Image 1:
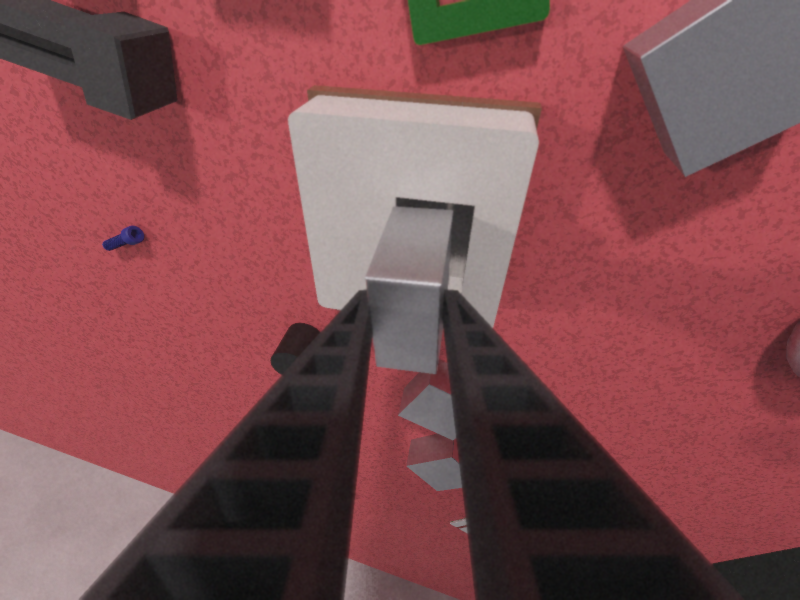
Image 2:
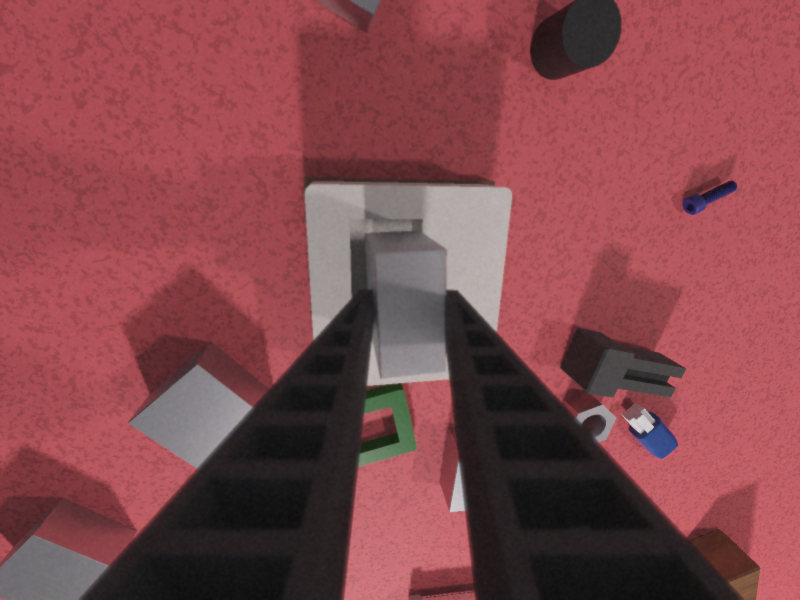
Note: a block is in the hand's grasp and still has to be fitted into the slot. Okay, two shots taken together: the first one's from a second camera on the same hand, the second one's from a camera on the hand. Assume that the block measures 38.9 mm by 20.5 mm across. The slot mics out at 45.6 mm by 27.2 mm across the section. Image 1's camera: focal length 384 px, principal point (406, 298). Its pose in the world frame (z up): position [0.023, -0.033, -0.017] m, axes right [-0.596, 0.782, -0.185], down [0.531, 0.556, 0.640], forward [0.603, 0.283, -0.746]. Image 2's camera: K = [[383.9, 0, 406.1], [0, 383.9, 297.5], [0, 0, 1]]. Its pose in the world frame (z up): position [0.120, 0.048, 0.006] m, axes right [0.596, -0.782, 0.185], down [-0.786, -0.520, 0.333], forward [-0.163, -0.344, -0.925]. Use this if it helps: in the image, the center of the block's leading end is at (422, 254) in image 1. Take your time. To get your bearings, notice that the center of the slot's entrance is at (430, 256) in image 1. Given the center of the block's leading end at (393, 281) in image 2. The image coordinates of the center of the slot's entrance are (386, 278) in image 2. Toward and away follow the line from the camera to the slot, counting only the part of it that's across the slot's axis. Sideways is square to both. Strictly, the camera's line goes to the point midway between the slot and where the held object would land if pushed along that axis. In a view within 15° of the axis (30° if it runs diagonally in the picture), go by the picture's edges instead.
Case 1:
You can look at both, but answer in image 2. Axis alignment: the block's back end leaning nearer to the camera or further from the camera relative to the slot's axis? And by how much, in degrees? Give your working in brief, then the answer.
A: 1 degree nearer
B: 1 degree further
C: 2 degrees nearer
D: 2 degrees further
Leading end at (393, 281)
30 mm back along its center line: (407, 306)
If it were straight, that would be at (408, 309)
The difference has a component of 3.2 px nearer to the camera
At about 2.9 px/mm, that's 3.2 / 2.9 = 1.1 mm
Its back end leans asin(1.1 / 30) = 2° that way, so its leading end points further from the camera
=> C

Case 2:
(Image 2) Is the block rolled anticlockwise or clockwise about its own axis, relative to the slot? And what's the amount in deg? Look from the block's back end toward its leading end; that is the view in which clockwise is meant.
3 degrees anticlockwise

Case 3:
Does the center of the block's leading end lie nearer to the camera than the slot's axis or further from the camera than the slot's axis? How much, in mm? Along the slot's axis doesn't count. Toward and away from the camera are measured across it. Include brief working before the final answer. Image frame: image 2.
Image 2: leading end at (393, 281), slot at (386, 278)
Image 1: leading end at (422, 254), slot at (430, 256)
Let g be the gap along the axis, d the offset away from image 2's camera, and s the offset to the right in image 2
s ≈ 2.0 mm
In image 2 it looks 2.5 mm out along the axis: 0.32 g + 0.95 d - 0.02 s = 2.5
In image 1 it looks -0.1 mm out along the axis: 0.57 g - 0.68 d + 0.46 s = -0.1
Solving: g = 1.0 mm, d = 2.3 mm
=> 2.3 mm further

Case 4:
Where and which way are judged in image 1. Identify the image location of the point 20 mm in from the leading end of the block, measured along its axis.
(414, 289)

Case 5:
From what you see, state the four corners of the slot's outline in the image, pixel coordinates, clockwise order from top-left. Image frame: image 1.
(395, 196), (475, 205), (459, 306), (394, 297)

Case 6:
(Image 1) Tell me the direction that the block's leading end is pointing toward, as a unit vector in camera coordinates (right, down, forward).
[0.17, -0.67, 0.73]

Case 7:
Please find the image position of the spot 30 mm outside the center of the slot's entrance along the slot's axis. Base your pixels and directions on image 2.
(399, 305)

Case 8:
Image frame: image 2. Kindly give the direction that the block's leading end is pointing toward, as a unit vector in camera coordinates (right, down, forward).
[-0.17, -0.30, 0.94]

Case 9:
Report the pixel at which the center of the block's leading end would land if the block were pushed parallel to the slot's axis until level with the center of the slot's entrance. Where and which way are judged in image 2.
(393, 281)

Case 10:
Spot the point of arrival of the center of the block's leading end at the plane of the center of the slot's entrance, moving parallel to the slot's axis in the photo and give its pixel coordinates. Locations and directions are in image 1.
(422, 253)
